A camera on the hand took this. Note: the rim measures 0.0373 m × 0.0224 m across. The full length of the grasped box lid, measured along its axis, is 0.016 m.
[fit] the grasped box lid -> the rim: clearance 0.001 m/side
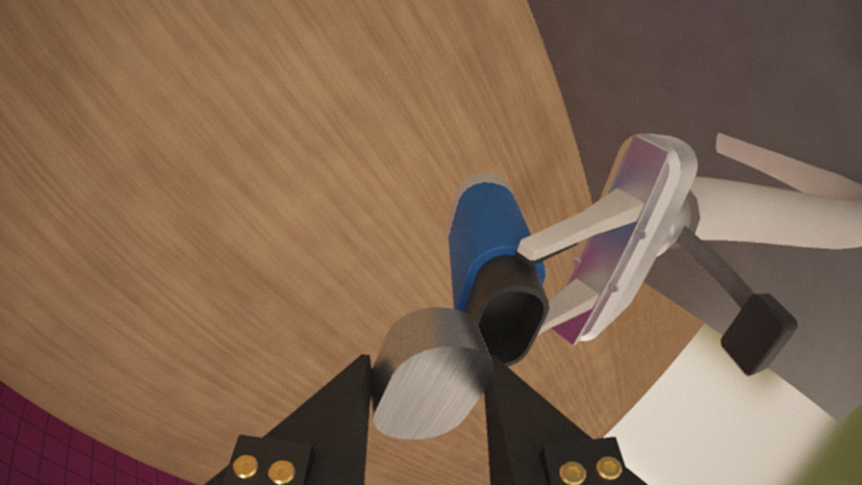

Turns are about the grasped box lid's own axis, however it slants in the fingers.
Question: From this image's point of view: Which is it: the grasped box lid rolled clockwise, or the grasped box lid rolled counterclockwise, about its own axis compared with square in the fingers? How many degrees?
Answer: clockwise, 21°
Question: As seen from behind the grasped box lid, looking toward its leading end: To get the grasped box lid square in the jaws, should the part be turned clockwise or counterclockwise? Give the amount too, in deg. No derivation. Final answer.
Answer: counterclockwise, 21°
